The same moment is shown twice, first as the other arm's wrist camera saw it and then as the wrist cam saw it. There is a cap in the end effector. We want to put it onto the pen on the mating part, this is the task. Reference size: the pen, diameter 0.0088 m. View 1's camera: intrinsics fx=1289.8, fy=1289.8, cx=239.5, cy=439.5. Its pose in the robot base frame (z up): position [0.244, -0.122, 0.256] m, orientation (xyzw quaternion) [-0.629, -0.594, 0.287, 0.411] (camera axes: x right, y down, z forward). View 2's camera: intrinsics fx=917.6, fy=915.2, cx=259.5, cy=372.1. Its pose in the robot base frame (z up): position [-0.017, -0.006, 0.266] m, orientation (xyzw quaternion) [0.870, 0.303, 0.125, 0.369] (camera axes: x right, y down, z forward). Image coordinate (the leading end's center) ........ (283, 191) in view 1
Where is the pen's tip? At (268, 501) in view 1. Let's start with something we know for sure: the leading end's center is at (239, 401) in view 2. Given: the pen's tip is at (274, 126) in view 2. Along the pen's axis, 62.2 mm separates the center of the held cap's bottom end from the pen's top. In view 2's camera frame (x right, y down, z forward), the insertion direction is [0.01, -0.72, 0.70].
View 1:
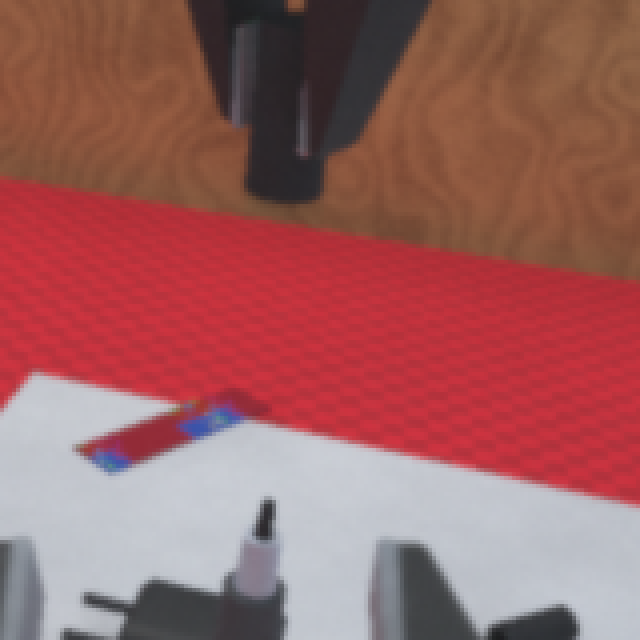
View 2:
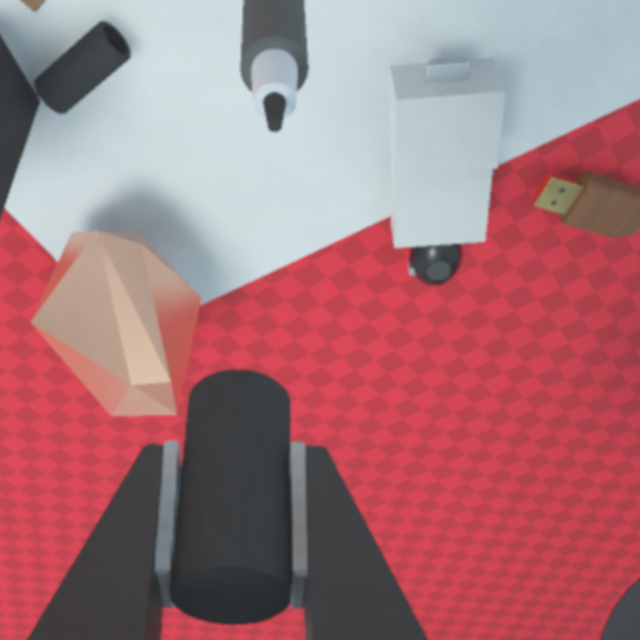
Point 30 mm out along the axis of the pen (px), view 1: (291, 364)
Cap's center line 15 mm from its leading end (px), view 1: (293, 104)
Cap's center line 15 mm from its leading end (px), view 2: (235, 496)
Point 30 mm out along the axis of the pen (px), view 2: (275, 229)
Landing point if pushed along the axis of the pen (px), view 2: (247, 145)
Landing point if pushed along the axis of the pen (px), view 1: (237, 496)

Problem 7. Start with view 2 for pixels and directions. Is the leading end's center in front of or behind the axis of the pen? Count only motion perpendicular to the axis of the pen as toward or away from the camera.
Behind

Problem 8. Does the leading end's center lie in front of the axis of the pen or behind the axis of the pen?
Behind

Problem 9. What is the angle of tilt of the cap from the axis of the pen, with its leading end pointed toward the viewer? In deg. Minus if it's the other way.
+2

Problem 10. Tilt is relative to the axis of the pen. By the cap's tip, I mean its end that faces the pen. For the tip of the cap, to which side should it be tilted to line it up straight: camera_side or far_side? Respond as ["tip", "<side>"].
["tip", "far_side"]

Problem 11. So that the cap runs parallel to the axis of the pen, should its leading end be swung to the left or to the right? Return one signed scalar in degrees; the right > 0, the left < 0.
-1

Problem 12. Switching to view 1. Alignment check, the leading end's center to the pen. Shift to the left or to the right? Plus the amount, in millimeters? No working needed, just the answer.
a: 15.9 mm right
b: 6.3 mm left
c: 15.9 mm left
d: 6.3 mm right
d

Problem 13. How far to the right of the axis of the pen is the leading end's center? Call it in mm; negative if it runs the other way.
-6.3
